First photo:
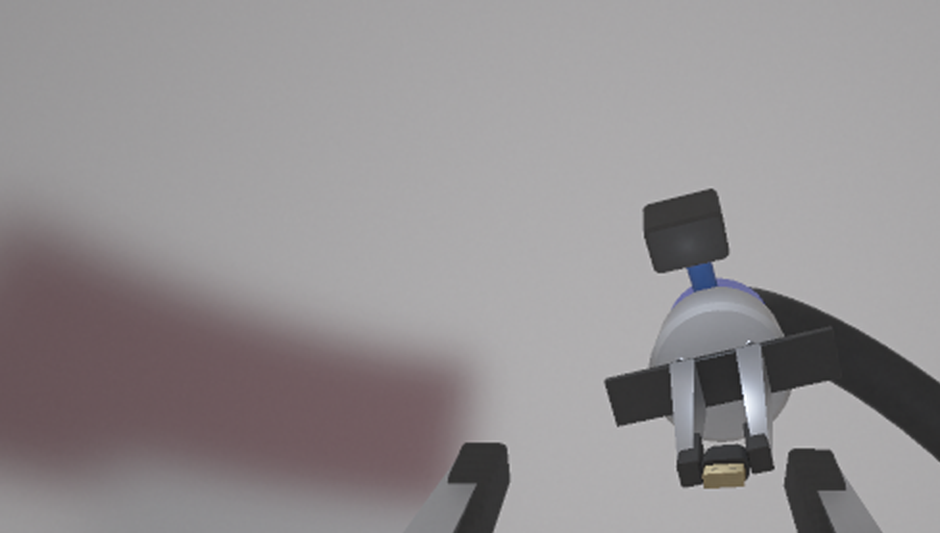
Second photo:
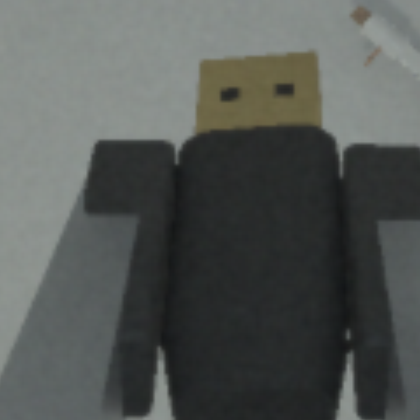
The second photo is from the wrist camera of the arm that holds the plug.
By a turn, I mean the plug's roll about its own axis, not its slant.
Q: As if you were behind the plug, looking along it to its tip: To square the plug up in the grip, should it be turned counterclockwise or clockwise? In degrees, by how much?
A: Clockwise, 8 deg
